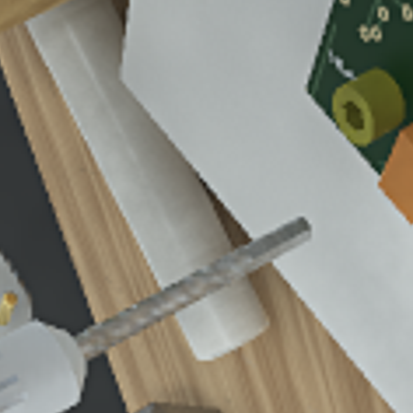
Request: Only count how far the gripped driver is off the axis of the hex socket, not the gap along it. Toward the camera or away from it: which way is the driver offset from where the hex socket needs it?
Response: Away
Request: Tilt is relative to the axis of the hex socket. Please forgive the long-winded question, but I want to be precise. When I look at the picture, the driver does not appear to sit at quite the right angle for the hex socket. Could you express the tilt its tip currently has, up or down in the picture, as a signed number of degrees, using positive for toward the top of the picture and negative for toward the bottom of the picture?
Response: -1.9°
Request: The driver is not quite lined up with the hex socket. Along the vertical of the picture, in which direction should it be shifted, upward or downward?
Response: Upward
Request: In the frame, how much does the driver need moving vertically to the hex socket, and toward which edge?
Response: 9.5 mm, toward the top edge
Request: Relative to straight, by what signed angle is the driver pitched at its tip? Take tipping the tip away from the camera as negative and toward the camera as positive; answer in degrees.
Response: +2.1°
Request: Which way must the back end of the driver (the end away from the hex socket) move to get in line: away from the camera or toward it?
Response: Toward it
